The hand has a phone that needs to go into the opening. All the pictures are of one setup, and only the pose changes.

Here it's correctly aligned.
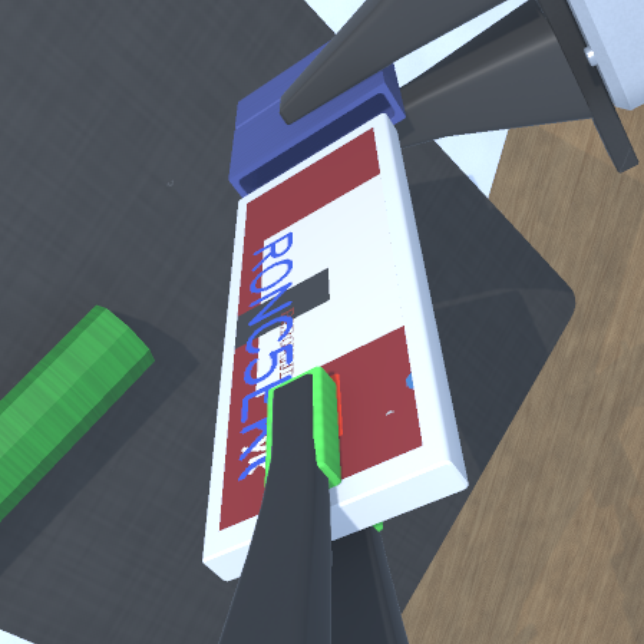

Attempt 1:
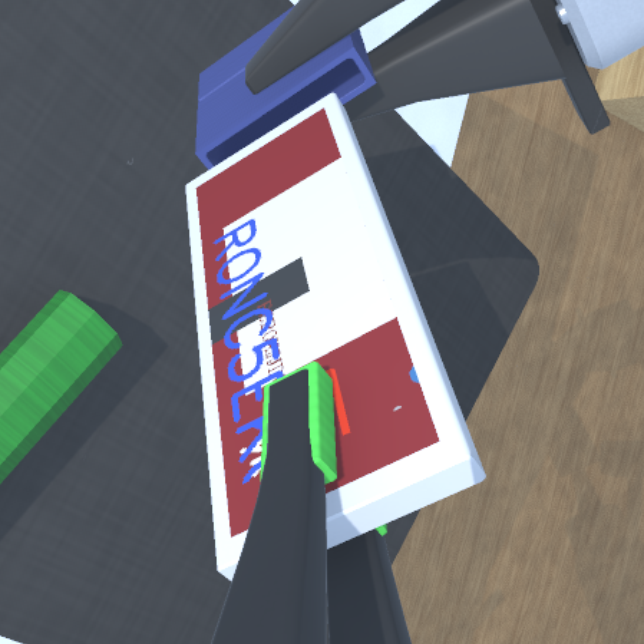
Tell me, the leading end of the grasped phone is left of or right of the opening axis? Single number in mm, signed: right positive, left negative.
-6
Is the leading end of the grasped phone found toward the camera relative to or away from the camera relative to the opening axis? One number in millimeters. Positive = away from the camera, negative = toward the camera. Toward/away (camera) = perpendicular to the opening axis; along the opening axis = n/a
3
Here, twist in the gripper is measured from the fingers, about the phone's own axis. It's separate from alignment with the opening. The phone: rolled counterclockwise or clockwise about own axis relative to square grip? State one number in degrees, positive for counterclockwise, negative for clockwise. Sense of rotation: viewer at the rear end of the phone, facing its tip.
-2.3
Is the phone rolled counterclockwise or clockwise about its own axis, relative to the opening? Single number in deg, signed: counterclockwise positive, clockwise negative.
-2.6
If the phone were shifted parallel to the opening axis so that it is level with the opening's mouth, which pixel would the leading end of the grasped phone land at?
(262, 132)
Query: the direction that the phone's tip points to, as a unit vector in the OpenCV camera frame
[-0.09, -0.69, 0.72]

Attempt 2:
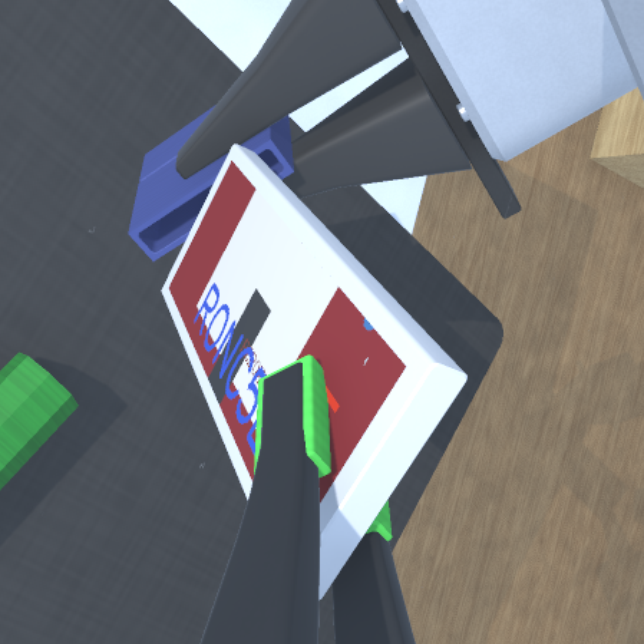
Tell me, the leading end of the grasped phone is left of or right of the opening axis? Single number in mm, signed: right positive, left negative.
0
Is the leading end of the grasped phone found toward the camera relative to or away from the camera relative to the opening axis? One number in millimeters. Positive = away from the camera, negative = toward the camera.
0
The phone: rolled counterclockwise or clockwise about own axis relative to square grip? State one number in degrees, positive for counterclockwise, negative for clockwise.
25.8
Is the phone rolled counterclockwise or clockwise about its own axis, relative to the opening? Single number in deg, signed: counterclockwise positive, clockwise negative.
25.6
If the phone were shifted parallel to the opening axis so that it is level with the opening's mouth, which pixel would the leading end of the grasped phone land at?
(208, 203)
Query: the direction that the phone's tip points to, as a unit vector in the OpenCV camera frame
[-0.25, -0.49, 0.83]

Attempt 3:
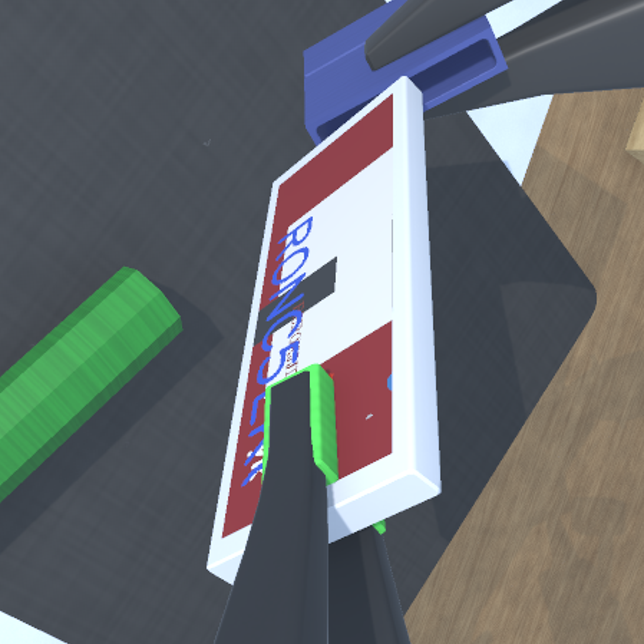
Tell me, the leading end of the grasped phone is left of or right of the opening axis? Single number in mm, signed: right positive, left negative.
-17
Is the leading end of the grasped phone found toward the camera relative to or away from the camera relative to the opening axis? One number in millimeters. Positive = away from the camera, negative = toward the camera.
7
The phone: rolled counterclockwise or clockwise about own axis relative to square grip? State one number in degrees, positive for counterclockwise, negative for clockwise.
10.8
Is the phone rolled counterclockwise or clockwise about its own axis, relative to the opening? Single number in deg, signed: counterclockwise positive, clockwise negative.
15.1
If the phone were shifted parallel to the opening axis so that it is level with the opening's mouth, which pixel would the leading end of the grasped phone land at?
(343, 136)
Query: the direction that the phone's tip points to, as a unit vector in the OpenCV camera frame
[0.12, -0.72, 0.69]
